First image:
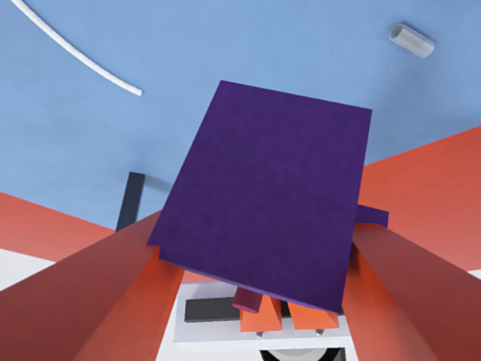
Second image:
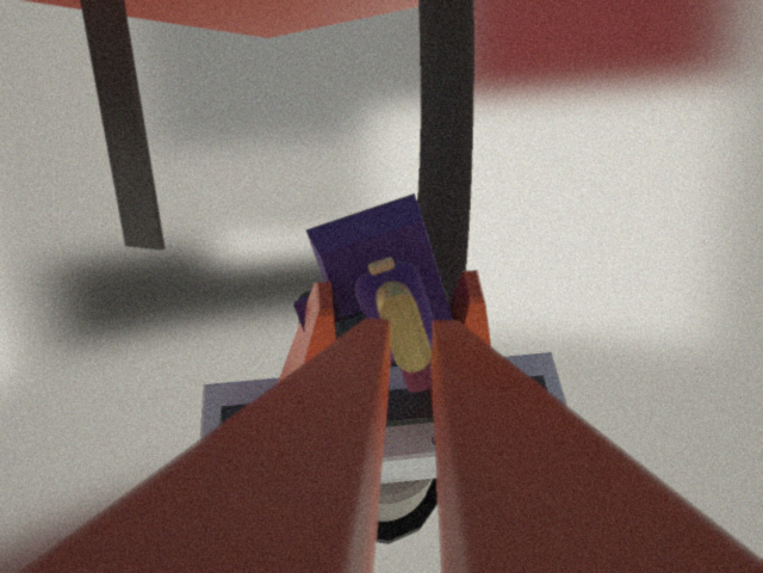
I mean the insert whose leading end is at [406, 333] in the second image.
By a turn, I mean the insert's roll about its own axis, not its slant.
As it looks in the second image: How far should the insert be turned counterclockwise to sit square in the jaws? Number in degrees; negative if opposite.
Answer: -15
